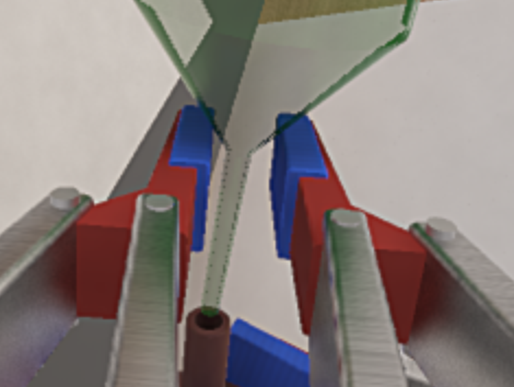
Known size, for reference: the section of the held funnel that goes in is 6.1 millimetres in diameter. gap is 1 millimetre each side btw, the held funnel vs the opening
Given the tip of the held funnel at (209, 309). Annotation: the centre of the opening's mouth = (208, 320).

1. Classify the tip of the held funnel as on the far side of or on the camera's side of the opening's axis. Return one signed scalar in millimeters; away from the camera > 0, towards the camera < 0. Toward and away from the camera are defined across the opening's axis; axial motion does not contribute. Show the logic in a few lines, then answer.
Leading end at (209, 309), opening at (208, 320)
Gap along the axis ≈ 7.3 mm
Pushed straight in, it lands at (207, 332)
Its miss has a component of 12.1 px towards the camera
Scale that way ≈ 2.52 px/mm
Offset = 12.1 / 2.52 = 4.8 mm
=> -4.8
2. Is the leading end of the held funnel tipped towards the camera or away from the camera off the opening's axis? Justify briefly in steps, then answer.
Leading end at (209, 309)
50 mm back along its center line: (241, 141)
If it were straight, that would be at (224, 134)
The difference has a component of 4.5 px towards the camera
At about 1.66 px/mm, that's 4.5 / 1.66 = 2.7 mm
Its tail end leans asin(2.7 / 50) = 3° that way, so its leading end points away from the camera
=> away
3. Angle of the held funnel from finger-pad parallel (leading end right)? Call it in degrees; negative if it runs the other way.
-5
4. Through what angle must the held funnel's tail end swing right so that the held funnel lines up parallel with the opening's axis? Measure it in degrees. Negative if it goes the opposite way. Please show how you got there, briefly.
Leading end at (209, 309)
50 mm back along its center line: (241, 141)
If it were straight, that would be at (224, 134)
The difference has a component of 17.1 px right
At about 4.26 px/mm, that's 17.1 / 4.26 = 4.0 mm
Its tail end leans asin(4.0 / 50) = 5° that way, so its leading end points left
=> -5
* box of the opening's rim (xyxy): [194, 310, 223, 330]
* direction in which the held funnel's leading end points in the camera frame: [-0.15, 0.92, 0.37]
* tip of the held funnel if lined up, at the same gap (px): (210, 297)
